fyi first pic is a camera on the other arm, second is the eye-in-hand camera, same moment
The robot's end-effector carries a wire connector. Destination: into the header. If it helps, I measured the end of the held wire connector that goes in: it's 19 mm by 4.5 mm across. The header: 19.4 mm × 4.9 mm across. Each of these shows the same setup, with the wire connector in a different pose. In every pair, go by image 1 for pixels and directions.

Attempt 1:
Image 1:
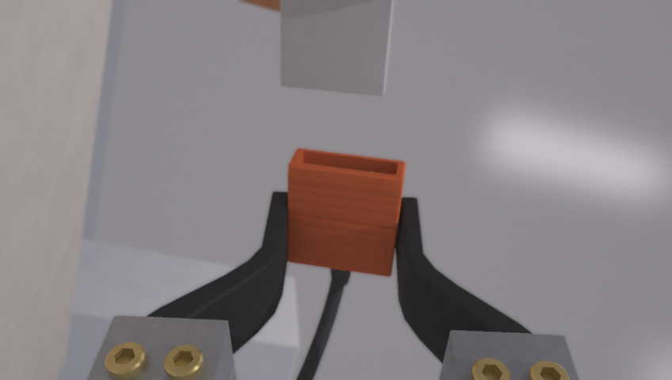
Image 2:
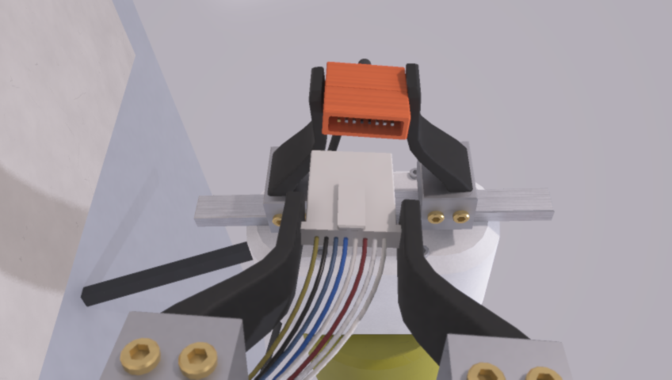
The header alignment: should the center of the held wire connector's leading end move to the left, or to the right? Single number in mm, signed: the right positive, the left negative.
3.6
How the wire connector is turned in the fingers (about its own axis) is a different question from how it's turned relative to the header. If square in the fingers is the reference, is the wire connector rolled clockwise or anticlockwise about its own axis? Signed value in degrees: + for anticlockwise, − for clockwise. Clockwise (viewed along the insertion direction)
0
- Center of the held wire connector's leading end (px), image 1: (333, 87)
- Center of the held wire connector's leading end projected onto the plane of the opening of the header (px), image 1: (330, 157)
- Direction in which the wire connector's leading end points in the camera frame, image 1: [-0.05, 0.85, 0.52]

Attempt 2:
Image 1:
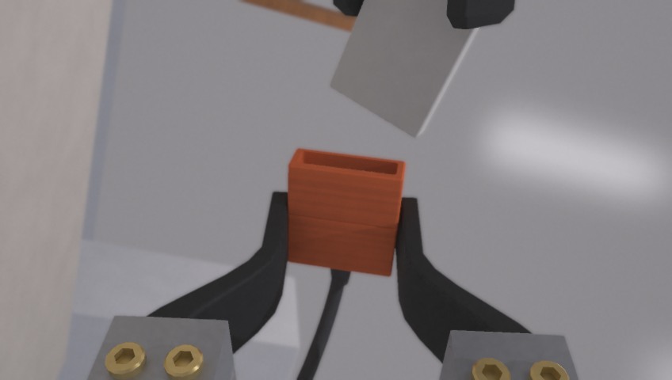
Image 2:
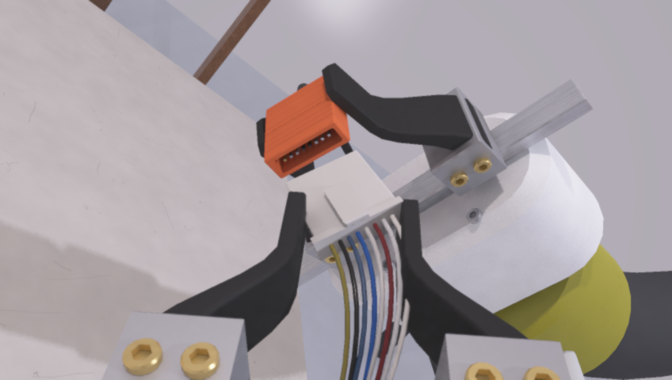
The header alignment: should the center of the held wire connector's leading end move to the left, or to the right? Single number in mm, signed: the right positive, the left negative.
-4.5
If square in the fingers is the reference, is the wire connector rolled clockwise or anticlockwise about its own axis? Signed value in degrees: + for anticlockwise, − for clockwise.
20
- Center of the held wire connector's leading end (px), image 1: (375, 109)
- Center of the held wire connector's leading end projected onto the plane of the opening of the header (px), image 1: (370, 165)
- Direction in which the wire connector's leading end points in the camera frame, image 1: [-0.37, 0.77, 0.52]

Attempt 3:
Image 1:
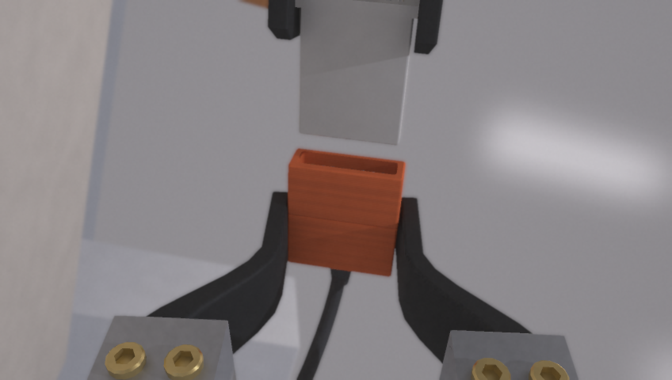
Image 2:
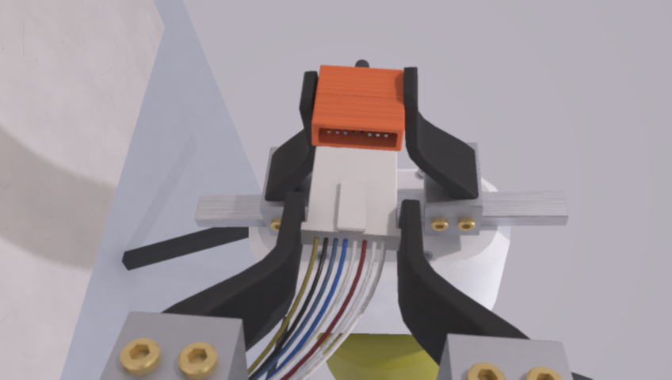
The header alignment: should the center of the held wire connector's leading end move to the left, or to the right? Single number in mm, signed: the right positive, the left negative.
0.0
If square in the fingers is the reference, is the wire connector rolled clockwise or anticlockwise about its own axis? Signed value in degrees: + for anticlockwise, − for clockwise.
0
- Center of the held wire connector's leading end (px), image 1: (349, 135)
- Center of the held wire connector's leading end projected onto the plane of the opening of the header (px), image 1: (347, 162)
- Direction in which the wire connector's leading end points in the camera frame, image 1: [-0.05, 0.85, 0.52]
